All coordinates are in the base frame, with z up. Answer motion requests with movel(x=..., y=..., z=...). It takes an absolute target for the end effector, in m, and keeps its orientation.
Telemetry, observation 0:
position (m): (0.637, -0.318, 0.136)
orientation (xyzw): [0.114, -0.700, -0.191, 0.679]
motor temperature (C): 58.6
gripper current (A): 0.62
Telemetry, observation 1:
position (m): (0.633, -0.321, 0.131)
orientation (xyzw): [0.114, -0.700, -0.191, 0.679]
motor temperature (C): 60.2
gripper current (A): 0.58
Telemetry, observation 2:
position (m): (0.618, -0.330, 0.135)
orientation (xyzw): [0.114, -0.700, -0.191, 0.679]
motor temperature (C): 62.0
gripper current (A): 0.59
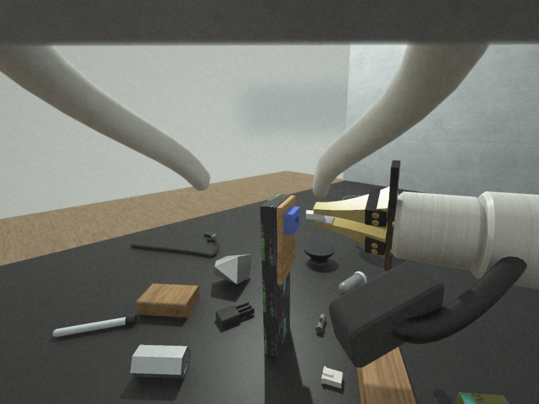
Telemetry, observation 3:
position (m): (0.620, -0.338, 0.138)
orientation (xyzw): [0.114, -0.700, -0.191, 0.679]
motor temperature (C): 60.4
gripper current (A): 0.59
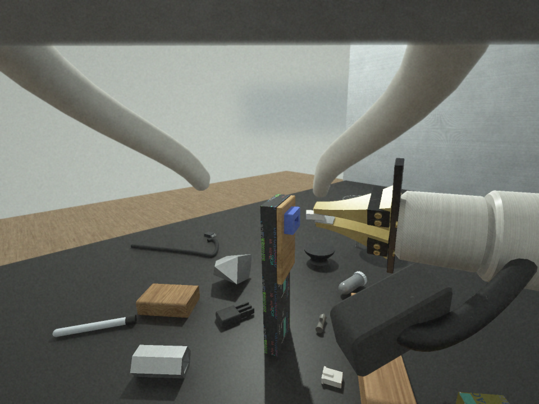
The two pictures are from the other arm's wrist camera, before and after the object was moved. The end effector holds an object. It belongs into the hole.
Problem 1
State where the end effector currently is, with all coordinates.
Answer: (0.620, -0.338, 0.138)
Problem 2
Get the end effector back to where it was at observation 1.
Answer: movel(x=0.633, y=-0.321, z=0.131)
